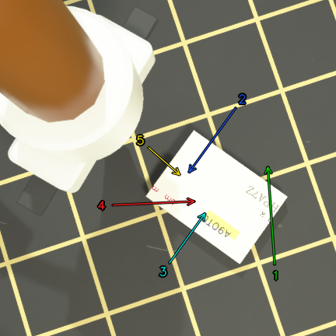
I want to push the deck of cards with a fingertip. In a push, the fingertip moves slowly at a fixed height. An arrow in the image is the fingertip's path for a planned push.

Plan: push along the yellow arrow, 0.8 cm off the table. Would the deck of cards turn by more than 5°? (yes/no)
no
